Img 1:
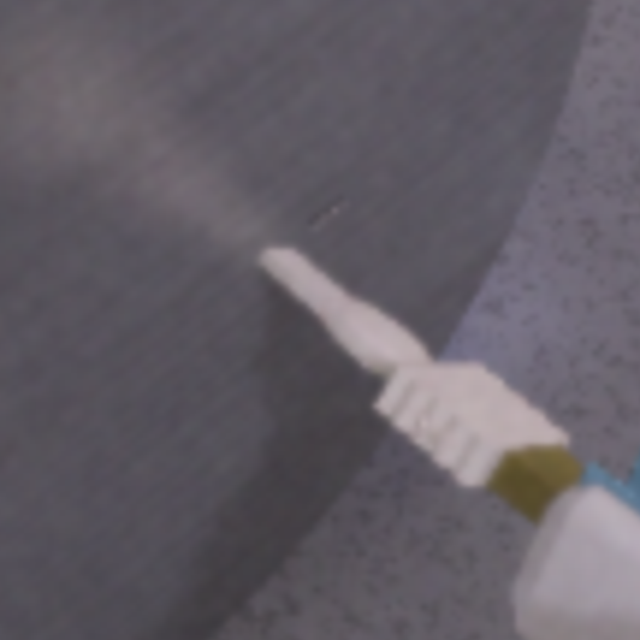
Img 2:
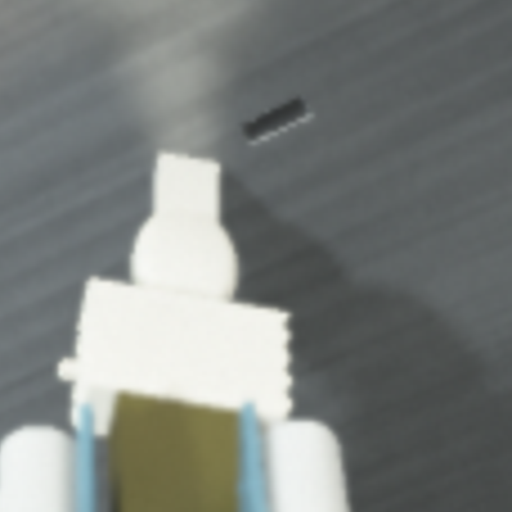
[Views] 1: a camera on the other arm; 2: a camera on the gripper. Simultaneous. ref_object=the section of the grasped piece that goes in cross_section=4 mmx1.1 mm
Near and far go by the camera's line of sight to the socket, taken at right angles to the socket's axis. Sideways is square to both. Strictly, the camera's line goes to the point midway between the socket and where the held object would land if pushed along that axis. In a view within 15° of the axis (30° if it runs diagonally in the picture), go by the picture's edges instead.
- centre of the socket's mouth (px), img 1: [328, 210]
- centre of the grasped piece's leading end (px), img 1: [274, 254]
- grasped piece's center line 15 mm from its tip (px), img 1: [407, 366]
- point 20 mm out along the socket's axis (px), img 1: [515, 352]
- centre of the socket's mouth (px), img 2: [275, 121]
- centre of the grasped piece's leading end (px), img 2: [187, 164]
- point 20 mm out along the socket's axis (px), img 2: [297, 298]
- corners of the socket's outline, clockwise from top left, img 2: [240, 126], [300, 97], [310, 115], [250, 144]
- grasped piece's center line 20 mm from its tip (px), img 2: [182, 347]
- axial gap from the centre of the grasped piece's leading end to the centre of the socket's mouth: 0 mm
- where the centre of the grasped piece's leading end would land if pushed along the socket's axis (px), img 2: [187, 162]
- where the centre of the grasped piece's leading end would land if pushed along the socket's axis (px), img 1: [272, 253]
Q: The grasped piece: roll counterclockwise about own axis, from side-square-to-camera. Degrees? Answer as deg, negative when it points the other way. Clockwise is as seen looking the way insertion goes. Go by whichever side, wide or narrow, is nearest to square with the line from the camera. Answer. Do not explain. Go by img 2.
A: -10
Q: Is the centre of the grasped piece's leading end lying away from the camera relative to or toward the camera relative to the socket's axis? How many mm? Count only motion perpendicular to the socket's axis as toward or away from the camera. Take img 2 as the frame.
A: 2 mm away
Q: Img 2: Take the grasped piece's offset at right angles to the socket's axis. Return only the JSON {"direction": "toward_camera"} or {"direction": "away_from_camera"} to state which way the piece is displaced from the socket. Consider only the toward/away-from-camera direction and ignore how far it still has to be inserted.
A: {"direction": "away_from_camera"}
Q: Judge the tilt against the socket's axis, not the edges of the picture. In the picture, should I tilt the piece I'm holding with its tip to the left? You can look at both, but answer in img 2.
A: Yes
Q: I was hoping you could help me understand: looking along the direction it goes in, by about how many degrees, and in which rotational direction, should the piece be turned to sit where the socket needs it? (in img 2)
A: 39° counterclockwise
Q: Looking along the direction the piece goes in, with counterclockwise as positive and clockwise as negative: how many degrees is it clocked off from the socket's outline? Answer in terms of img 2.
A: -39°
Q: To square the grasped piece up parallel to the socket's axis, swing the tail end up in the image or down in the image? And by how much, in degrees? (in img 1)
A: 2° up
